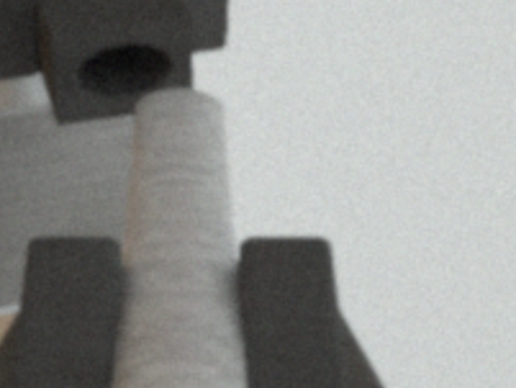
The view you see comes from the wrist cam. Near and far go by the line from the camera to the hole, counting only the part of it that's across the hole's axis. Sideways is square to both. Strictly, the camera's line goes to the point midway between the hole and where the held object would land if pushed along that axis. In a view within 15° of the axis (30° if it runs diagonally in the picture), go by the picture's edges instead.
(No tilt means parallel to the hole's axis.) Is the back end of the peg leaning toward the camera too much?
Yes

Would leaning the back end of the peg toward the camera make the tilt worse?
Yes

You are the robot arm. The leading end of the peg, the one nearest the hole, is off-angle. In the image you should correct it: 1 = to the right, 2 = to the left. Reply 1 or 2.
2

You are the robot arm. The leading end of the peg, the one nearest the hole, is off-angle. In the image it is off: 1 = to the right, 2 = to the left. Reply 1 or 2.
1

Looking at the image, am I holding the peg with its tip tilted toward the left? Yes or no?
No

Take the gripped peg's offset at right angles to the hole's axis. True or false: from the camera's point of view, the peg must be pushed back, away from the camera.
False

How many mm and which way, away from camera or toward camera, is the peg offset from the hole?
2.2 mm away from the camera.

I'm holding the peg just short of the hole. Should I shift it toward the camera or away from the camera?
I should shift it toward the camera.

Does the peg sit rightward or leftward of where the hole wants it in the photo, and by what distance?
Rightward, 3.3 mm

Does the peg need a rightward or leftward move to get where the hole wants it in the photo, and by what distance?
Leftward, 3.3 mm
